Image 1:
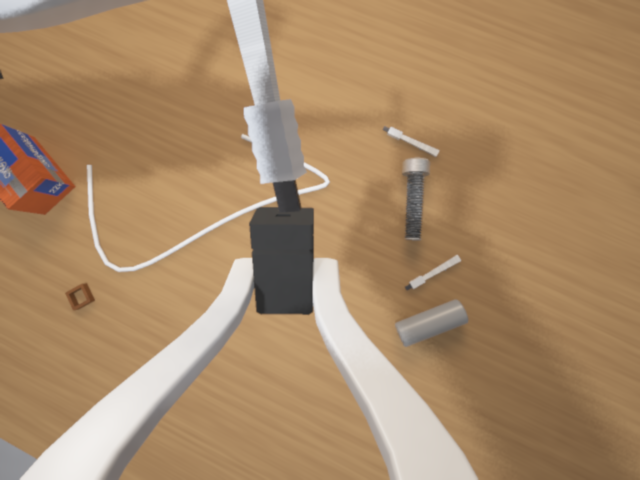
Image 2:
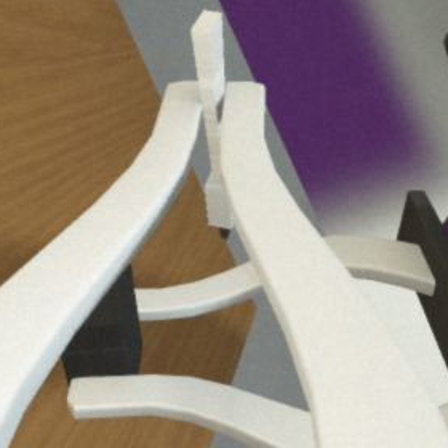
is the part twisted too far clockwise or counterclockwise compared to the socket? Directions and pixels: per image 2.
clockwise
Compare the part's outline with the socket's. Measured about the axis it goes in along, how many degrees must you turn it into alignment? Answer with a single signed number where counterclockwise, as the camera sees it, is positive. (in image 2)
+20 degrees
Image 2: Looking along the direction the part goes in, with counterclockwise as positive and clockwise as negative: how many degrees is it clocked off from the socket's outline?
-20°
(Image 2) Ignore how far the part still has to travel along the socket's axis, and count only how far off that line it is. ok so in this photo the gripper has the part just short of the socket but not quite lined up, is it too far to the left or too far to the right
too far to the right
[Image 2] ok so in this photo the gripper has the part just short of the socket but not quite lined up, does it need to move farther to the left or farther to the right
farther to the left
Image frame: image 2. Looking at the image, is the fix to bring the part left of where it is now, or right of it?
The fix is to bring it left.
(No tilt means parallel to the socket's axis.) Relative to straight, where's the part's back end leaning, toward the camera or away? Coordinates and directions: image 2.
It's leaning toward the camera.
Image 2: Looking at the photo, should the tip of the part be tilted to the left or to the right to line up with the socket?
To the left.
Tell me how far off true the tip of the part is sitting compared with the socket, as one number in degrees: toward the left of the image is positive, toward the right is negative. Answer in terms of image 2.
-4°
